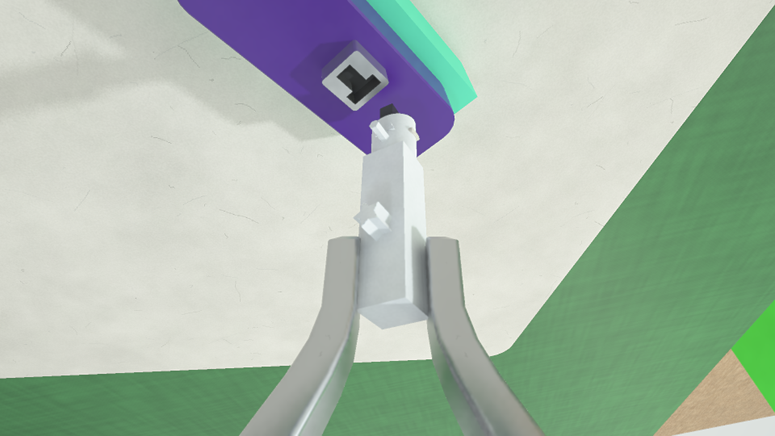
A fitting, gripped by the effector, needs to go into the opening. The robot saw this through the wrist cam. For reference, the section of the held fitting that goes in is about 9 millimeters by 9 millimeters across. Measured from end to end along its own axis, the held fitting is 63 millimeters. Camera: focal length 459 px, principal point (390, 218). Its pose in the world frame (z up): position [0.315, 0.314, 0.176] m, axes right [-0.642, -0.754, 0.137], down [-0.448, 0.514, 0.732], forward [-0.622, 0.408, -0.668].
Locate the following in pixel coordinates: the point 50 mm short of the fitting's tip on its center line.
(393, 261)

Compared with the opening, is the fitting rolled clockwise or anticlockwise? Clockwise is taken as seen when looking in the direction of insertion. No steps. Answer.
Clockwise

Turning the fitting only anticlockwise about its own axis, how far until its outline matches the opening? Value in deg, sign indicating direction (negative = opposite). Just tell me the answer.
+11

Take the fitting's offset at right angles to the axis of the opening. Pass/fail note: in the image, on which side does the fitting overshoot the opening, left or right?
Right

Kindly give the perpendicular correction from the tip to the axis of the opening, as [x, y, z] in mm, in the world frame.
[14.1, 1.5, 0.0]

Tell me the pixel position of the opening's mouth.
(355, 82)

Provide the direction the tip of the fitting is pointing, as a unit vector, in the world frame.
[-0.01, -0.17, -0.98]

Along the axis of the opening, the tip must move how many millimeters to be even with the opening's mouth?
3.5 mm

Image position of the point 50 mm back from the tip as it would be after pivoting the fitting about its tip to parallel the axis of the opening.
(425, 247)

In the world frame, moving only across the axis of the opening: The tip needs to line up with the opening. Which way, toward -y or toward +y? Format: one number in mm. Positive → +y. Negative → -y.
+1.5

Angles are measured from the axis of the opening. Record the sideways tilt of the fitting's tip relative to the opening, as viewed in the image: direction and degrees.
Right, 9°

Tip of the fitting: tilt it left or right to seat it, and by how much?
Left by 9°

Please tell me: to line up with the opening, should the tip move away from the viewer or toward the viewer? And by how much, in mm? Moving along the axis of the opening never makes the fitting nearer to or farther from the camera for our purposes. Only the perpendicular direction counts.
Toward, 11.2 mm

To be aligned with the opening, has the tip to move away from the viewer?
No

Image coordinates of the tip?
(393, 115)

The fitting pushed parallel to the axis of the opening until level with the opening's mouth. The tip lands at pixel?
(391, 109)

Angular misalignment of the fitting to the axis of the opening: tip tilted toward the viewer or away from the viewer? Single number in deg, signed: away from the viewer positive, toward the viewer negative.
-5

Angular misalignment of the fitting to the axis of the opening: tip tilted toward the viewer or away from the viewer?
Toward

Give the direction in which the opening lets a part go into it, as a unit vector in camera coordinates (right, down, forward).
[-0.14, -0.73, 0.67]

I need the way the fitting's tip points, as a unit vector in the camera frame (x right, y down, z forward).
[0.01, -0.80, 0.59]
